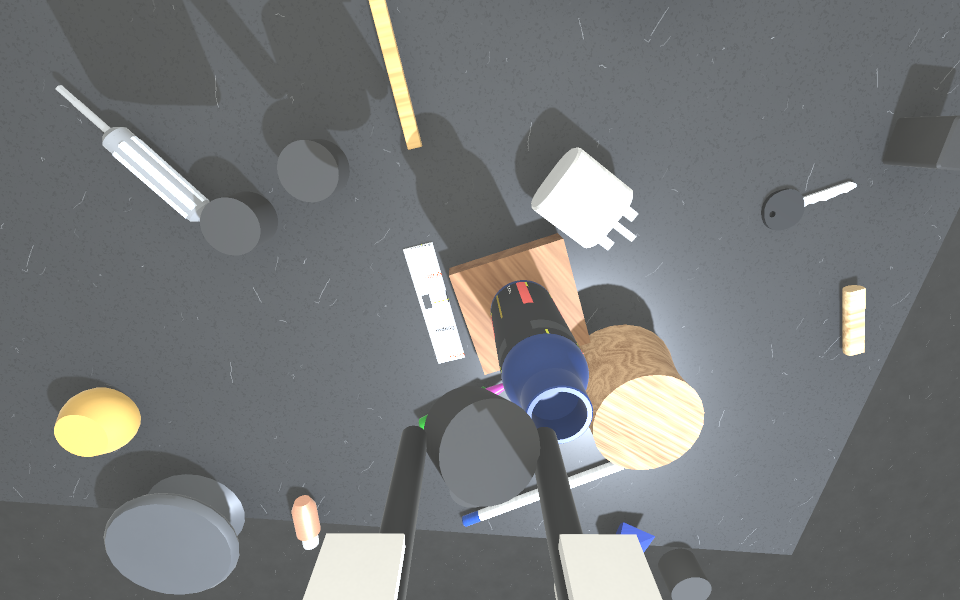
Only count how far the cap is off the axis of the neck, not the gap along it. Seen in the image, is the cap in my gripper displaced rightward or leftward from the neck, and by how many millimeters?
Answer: Leftward, 35.0 mm
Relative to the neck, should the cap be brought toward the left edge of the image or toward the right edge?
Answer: It should be brought toward the right edge.
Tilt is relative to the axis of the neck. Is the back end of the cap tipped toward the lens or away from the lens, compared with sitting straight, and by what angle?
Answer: Toward the lens, 19°
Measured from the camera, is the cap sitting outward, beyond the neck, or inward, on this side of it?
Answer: Inward
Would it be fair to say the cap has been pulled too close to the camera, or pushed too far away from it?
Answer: pulled
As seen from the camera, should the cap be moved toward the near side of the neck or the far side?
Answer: far
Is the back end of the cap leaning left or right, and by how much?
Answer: Right, 18°
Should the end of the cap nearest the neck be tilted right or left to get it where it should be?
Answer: right
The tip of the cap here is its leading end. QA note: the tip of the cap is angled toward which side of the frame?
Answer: Left
